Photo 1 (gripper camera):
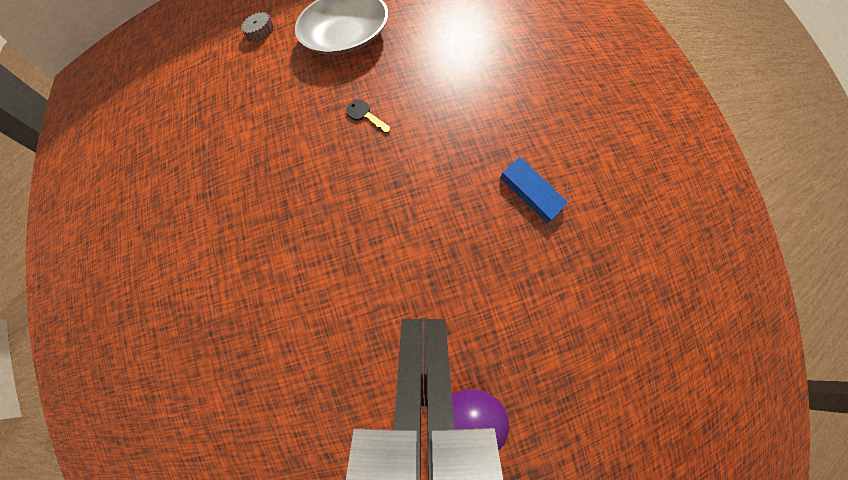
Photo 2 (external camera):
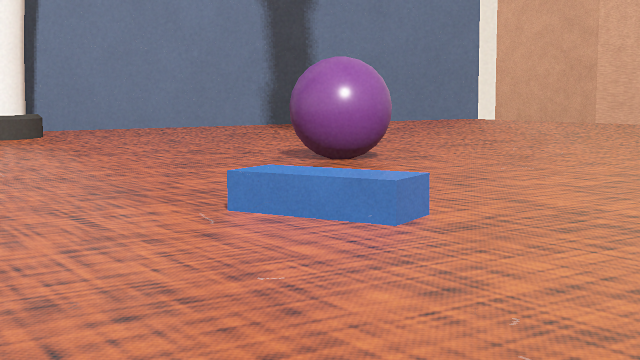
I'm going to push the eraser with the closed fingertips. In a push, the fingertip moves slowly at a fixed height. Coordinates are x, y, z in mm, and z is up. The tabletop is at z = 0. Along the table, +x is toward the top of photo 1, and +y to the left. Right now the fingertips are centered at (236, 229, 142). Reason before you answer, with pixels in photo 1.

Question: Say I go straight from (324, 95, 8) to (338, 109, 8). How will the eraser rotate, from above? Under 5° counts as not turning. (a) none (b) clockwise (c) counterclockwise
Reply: Center of mass: (533, 189)
Path: (574, 223) to (558, 207)
Looking along the push, its line passes 4 mm right of the center of mass.
That leaves almost no lever to turn it.
Answer: a
